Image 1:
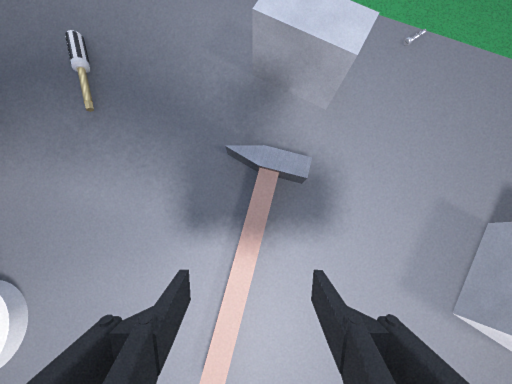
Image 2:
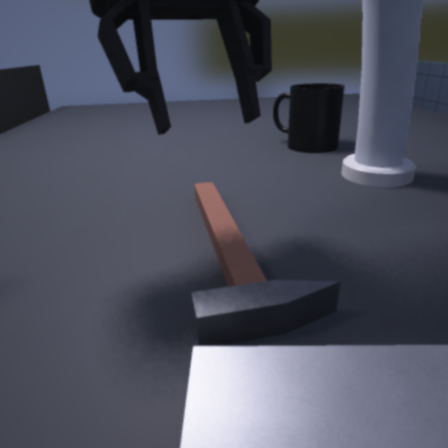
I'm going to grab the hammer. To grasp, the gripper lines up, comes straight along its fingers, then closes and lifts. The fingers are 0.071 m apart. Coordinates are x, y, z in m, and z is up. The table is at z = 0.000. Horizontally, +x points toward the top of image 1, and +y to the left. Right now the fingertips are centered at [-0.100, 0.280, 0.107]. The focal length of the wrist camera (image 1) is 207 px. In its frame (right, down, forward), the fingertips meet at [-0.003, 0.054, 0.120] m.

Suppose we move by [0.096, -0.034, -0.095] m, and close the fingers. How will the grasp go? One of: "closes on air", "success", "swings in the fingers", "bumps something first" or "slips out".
success
